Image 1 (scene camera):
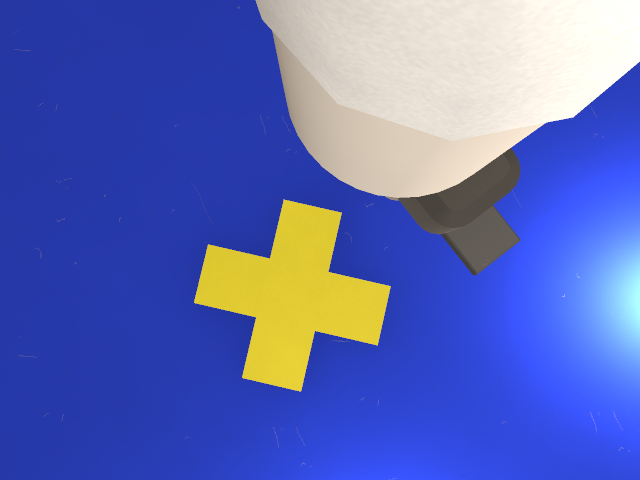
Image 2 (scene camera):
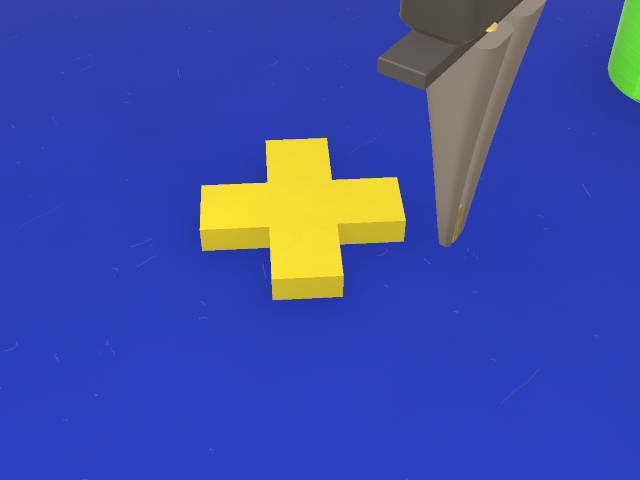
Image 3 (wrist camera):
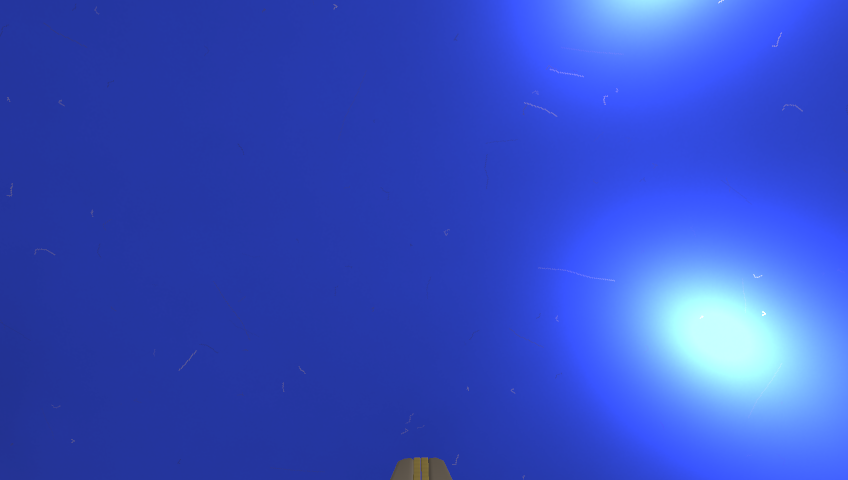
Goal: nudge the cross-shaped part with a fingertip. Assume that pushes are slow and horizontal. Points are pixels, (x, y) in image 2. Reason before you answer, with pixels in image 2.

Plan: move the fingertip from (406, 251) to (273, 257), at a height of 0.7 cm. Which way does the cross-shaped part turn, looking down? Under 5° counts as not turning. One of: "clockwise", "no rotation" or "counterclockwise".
Center of mass: (301, 213)
Looking along the push, its line passes 2.7 cm left of the center of mass.
Pushing on the left turns it clockwise.
Answer: clockwise
